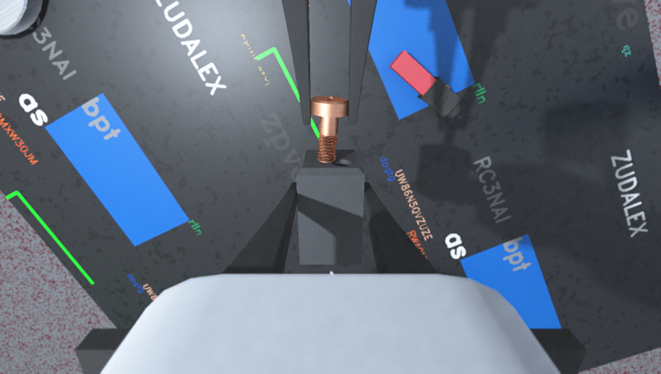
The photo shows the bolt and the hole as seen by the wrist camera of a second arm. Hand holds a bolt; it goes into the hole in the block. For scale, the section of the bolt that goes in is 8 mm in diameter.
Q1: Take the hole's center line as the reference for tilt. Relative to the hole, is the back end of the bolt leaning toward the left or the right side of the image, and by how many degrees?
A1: Toward the right side, 3 degrees
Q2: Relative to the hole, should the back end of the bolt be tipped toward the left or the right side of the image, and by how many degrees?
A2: Toward the left side, 3 degrees
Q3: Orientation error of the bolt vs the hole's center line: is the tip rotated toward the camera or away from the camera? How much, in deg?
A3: 0 degrees
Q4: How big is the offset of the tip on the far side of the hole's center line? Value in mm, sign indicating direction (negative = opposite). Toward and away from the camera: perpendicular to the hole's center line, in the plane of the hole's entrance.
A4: 2.2
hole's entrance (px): (341, 162)
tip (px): (326, 160)
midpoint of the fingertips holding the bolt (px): (329, 123)
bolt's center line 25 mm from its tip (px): (330, 100)
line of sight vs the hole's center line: 71 degrees
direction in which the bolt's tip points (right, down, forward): [-0.06, 0.92, 0.38]
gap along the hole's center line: 0.4 mm
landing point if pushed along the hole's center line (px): (326, 161)
